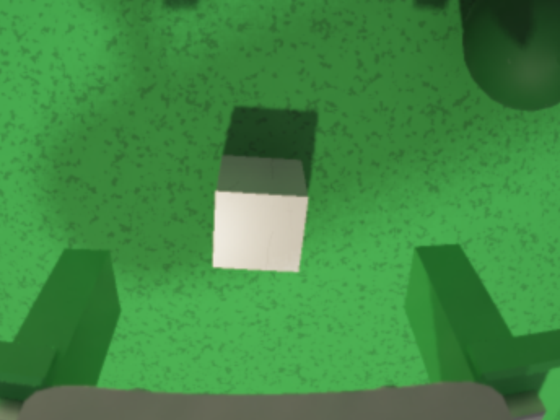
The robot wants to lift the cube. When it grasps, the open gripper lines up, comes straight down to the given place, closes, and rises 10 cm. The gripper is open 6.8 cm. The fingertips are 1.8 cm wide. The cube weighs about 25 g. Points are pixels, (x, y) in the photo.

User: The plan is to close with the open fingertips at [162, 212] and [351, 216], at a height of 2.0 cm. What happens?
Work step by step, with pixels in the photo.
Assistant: Way in: clear.
The fingers overlap it by 1.1 cm from their tips.
Width at the pads: 3.0 cm
Once gripped, the pads press on it head-on.
Weight: about 25 g
Center of mass: [258, 211], 0.1 cm horizontally from the middle of where it's gripped
The pads can hold that.
Answer: It's held firmly, and lifts cleanly.
